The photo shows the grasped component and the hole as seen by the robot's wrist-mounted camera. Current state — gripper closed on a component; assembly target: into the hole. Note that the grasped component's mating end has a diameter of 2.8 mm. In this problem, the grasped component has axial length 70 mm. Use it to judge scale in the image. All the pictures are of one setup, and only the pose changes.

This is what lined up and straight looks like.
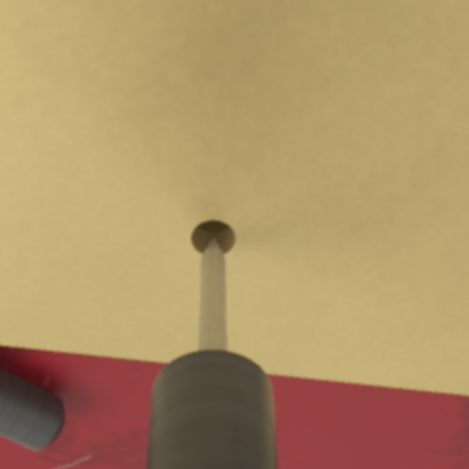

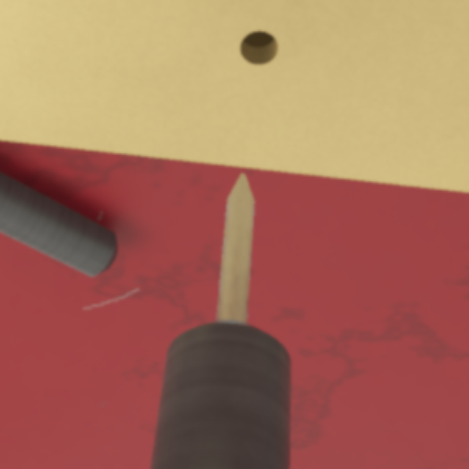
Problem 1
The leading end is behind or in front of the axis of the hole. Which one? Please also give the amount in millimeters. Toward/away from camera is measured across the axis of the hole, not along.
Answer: in front, 1 mm

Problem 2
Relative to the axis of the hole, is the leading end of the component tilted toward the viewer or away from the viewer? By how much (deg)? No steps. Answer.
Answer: toward, 5°

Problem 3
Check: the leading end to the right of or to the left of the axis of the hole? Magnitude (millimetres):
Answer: left, 2 mm

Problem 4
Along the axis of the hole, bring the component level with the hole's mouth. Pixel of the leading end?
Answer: (241, 44)

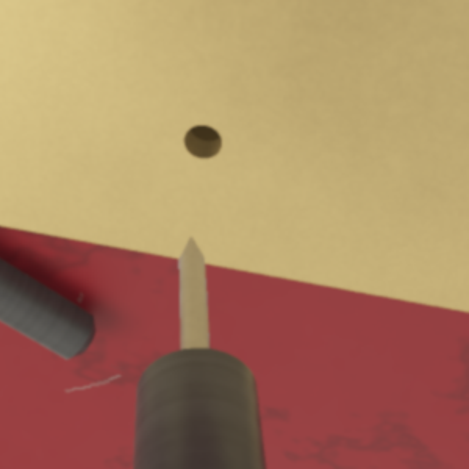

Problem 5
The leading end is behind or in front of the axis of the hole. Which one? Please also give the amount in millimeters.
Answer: behind, 1 mm

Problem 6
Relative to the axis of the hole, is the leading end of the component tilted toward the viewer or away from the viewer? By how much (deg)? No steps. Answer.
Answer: away, 2°

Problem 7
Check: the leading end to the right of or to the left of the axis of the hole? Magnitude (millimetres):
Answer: right, 1 mm

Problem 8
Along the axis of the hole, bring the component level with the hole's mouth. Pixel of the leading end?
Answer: (211, 152)

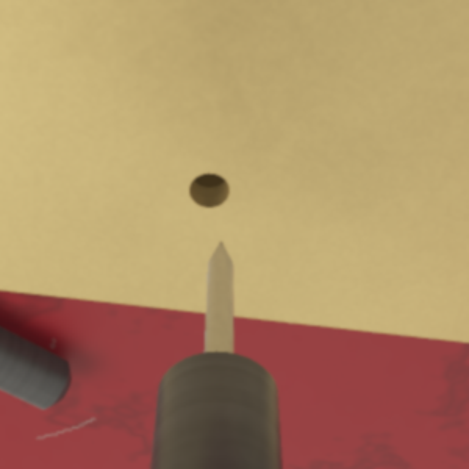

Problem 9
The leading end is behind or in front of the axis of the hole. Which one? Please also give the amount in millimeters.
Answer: 0 mm

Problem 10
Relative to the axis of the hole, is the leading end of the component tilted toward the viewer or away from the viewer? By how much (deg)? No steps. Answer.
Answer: 0°

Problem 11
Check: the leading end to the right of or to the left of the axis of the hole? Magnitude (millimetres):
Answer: right, 1 mm

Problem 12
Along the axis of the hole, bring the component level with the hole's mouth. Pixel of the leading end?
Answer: (220, 189)

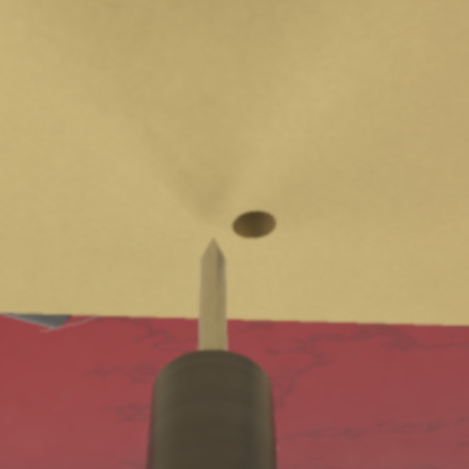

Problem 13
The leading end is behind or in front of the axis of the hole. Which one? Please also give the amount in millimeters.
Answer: 0 mm

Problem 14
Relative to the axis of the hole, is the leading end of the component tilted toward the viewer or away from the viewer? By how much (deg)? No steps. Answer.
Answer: away, 17°

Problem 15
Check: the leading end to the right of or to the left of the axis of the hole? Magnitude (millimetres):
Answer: left, 5 mm

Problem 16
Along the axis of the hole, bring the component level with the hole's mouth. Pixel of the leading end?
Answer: (212, 229)

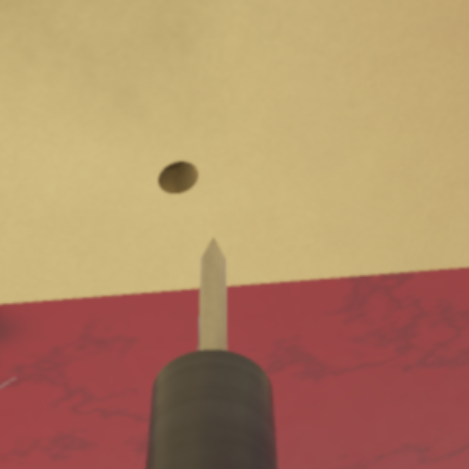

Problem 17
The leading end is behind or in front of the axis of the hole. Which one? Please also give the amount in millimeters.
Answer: behind, 1 mm

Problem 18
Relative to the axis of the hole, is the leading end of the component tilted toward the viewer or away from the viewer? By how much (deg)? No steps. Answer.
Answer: away, 12°

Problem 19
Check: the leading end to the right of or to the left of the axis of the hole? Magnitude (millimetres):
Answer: right, 1 mm

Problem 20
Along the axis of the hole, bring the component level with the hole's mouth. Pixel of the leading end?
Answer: (189, 177)

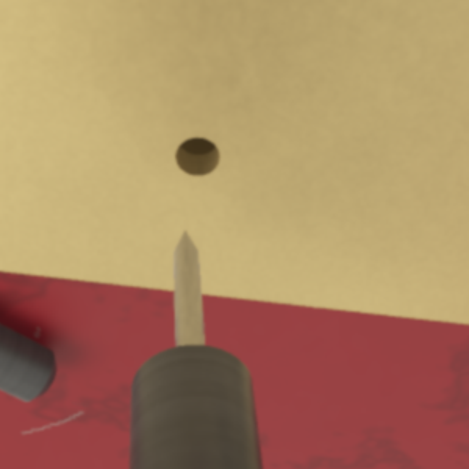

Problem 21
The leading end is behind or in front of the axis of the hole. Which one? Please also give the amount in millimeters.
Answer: behind, 7 mm

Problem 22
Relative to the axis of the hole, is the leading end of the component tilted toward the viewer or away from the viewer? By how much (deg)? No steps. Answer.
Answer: toward, 1°

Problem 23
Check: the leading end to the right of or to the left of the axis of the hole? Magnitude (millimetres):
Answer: left, 1 mm

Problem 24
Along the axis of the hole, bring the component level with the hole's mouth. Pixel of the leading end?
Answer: (186, 205)

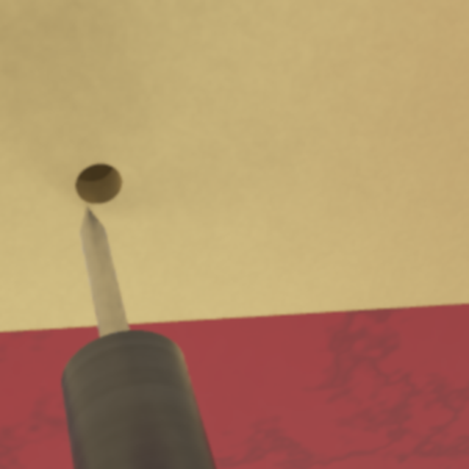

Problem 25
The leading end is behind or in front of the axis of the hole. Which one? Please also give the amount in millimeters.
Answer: behind, 2 mm

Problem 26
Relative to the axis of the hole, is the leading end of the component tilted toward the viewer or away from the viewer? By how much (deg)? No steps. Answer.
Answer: toward, 4°

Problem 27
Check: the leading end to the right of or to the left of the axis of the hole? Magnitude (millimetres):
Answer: left, 2 mm

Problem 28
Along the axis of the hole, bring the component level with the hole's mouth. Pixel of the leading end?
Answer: (87, 207)
